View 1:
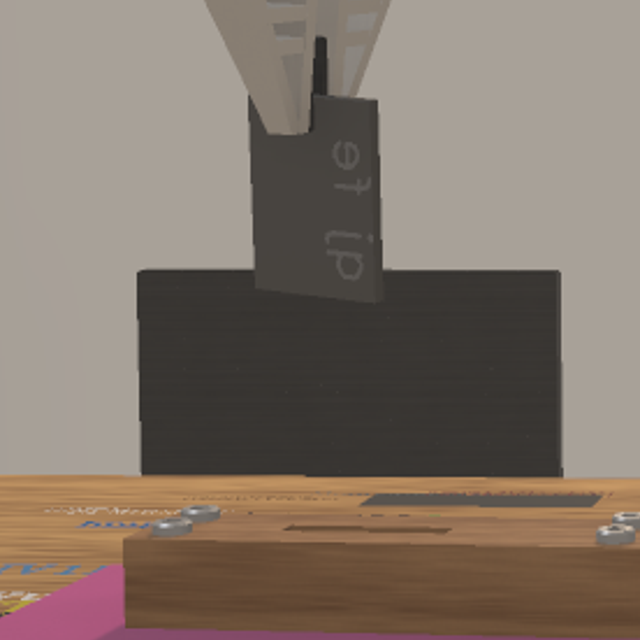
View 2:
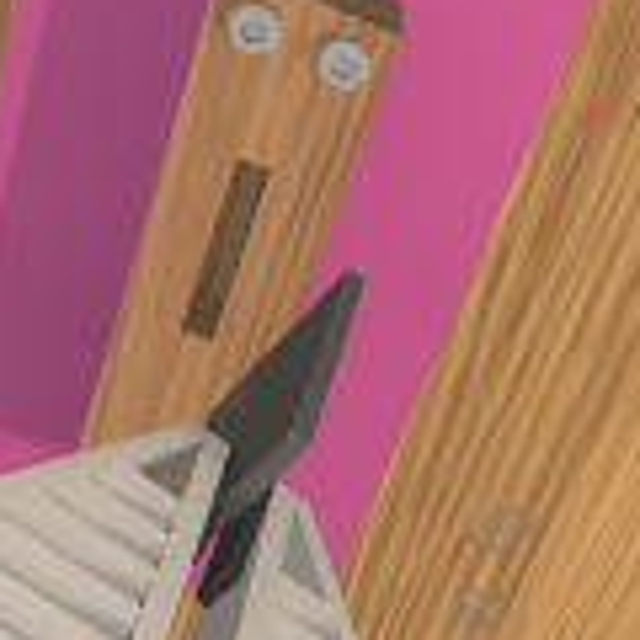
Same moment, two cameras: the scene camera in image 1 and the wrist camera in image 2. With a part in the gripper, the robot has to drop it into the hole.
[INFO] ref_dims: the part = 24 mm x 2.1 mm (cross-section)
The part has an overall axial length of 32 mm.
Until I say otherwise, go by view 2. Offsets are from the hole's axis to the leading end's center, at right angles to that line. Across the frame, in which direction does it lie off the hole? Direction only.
right

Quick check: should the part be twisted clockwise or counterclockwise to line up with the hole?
counterclockwise

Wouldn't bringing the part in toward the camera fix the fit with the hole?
No

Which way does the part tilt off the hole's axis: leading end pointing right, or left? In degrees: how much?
6.6° right

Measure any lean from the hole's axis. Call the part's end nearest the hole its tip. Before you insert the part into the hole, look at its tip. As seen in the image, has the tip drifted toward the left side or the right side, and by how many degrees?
The right side, 6.6 degrees

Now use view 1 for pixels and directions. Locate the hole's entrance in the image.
(367, 529)

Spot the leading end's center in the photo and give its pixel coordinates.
(318, 295)

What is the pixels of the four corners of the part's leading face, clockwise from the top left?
(254, 289), (263, 287), (383, 302), (375, 304)

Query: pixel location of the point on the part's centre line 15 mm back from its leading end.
(315, 202)

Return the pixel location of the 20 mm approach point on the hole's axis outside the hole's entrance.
(365, 401)

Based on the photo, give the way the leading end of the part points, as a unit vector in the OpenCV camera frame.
[-0.01, 0.98, 0.18]

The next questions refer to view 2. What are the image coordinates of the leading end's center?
(286, 346)

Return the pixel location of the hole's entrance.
(224, 252)

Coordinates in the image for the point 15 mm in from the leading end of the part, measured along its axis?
(256, 420)

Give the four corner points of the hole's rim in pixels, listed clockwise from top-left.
(236, 156), (271, 169), (212, 341), (180, 330)

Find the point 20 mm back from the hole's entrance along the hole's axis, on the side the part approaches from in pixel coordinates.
(204, 328)

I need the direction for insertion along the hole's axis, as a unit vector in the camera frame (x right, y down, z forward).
[-0.10, -0.58, 0.81]

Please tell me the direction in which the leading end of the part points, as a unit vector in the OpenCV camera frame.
[0.01, -0.56, 0.83]

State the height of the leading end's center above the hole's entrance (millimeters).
35.7

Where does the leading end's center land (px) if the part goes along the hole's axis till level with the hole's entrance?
(308, 207)

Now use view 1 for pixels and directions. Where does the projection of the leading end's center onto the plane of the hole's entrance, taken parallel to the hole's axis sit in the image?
(322, 518)

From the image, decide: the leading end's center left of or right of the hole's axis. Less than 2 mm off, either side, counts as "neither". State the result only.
left
